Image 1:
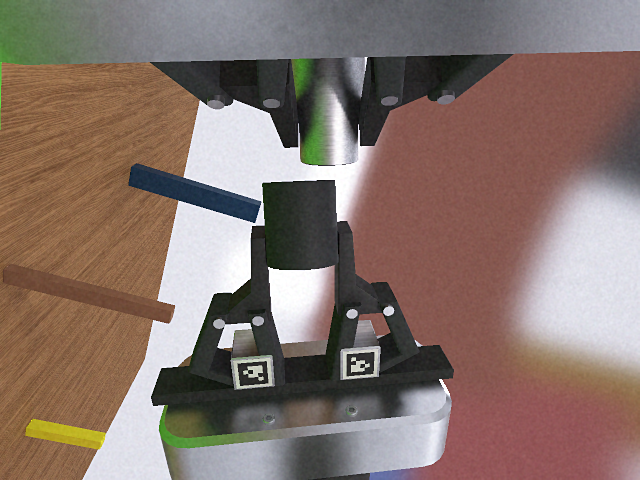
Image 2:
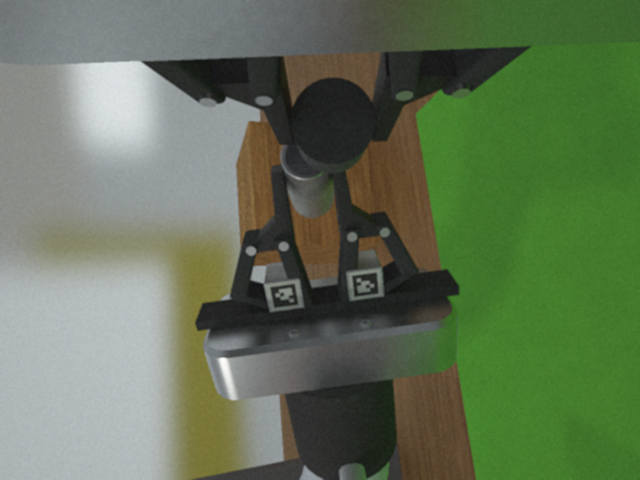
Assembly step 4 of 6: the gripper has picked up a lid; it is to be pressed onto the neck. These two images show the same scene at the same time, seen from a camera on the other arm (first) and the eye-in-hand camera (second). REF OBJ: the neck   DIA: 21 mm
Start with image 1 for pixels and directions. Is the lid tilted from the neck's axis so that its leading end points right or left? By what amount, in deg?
Left, 1.0°

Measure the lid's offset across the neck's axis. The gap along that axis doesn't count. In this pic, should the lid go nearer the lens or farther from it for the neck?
Nearer

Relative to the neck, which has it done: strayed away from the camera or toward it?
away

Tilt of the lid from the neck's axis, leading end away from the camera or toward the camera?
Away

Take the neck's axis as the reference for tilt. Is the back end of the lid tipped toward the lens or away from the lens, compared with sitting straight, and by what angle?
Toward the lens, 12.5°

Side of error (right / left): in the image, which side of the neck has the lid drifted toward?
Left

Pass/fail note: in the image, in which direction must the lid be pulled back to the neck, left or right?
Right

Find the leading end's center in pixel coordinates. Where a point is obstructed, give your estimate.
x=298, y=181

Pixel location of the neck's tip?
x=329, y=160

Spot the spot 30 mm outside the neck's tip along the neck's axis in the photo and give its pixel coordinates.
x=330, y=238

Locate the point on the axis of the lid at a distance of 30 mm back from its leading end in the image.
x=302, y=259

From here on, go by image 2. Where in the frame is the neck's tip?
x=305, y=155

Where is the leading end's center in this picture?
x=332, y=138

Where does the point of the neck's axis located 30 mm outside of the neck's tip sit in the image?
x=300, y=123

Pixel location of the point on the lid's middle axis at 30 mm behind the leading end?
x=332, y=121

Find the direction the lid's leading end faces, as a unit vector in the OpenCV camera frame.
[0.02, -0.07, 1.00]

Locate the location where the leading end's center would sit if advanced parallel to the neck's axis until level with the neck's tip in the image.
x=331, y=146

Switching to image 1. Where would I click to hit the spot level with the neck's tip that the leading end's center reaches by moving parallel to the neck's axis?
x=298, y=160
